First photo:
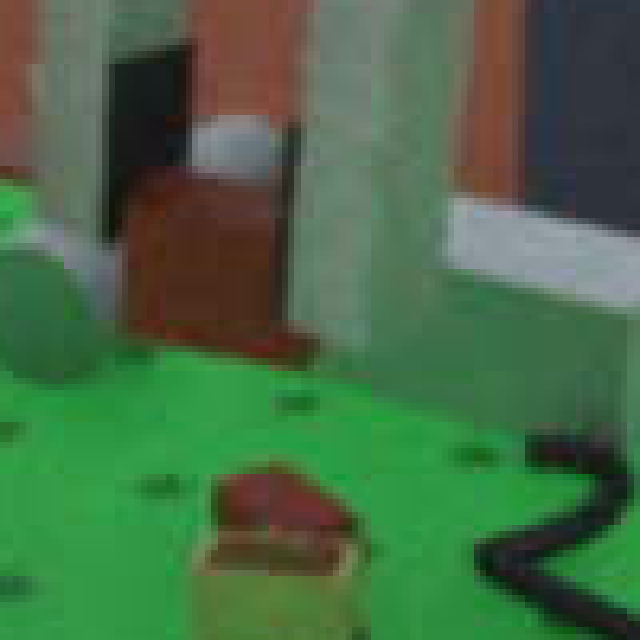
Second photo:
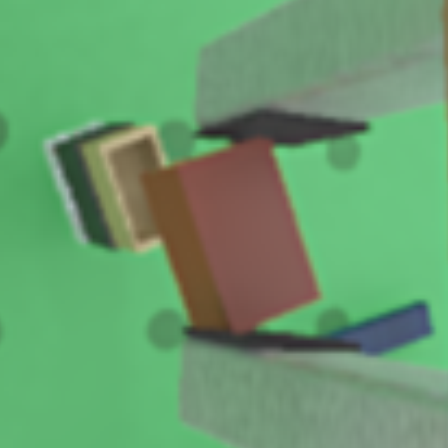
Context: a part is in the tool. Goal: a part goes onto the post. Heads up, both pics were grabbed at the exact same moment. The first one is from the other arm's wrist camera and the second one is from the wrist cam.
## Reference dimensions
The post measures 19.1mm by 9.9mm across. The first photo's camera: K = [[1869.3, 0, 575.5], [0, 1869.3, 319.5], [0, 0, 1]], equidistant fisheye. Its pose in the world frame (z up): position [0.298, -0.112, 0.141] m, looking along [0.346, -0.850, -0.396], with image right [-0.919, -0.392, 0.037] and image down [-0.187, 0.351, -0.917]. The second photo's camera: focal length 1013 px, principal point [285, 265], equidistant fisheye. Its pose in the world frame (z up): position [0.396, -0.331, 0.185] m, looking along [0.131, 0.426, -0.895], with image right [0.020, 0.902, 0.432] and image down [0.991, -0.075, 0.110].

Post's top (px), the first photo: [275, 556]
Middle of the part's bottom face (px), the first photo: [228, 334]
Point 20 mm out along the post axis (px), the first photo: [269, 409]
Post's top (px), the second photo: [145, 189]
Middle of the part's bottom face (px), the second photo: [205, 236]
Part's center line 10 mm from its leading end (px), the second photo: [232, 235]
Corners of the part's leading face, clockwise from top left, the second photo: [137, 175], [222, 146], [270, 294], [189, 327]
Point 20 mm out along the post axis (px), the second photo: [185, 194]
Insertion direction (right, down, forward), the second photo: [-0.43, -0.11, 0.90]
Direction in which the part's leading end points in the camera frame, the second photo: [-0.42, -0.01, 0.91]
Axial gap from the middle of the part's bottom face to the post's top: 28.5 mm
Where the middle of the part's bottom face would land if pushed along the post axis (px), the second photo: [144, 222]
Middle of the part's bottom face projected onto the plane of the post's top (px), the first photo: [238, 544]
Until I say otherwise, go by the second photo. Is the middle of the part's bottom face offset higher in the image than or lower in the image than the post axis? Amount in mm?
5.4 mm lower
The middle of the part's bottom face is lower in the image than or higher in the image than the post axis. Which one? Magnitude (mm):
5.4 mm lower
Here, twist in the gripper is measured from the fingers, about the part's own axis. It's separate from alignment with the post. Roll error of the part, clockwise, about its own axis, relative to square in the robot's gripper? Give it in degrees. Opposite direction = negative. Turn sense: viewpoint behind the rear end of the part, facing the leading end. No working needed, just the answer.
-23
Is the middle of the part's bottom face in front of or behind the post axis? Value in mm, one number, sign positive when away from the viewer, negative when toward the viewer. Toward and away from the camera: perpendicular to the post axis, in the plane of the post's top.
1.0
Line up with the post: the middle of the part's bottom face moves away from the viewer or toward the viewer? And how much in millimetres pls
1.0 mm toward
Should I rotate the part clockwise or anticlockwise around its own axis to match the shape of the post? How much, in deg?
2° anticlockwise
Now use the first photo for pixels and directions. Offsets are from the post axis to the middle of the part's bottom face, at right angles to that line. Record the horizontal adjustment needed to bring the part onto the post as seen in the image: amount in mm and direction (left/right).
4.5 mm right
